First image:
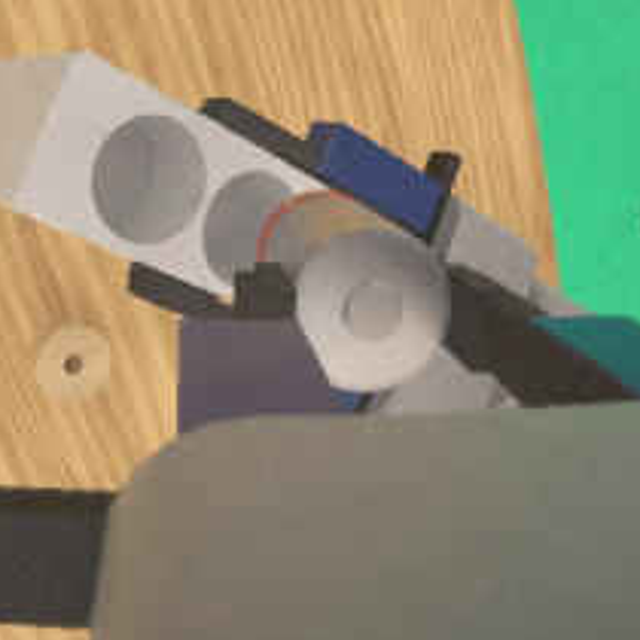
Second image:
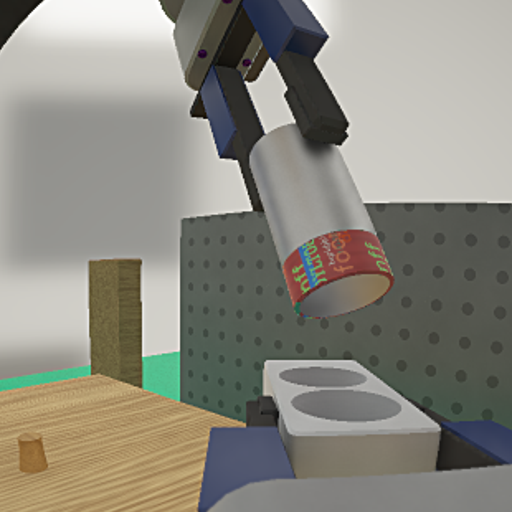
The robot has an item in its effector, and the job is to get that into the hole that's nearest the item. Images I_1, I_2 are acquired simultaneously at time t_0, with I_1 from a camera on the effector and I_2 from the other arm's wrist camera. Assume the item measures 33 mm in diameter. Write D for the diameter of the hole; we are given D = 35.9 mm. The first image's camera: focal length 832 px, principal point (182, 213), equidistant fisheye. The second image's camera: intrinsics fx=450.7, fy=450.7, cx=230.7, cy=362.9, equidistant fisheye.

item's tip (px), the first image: (319, 252)
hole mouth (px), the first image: (253, 230)
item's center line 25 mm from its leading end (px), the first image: (337, 272)
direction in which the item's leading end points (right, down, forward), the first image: [0.00, -0.14, 0.99]
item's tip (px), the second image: (345, 297)
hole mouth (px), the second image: (346, 403)
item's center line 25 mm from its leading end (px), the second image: (322, 230)
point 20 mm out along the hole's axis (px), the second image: (349, 341)
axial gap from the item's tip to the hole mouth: 33.7 mm
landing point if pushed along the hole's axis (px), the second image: (340, 401)
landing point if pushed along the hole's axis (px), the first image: (245, 231)
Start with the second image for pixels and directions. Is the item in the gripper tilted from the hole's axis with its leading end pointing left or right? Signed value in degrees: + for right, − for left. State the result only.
+19
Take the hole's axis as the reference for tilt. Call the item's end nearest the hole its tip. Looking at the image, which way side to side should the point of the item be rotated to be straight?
Left
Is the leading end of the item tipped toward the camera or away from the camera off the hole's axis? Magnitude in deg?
25° toward
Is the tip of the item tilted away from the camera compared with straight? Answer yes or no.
no
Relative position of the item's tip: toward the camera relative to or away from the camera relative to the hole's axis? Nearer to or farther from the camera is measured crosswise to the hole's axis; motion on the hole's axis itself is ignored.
away
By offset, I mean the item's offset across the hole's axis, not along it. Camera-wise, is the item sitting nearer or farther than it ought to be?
farther
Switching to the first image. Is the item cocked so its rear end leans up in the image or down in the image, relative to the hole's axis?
down
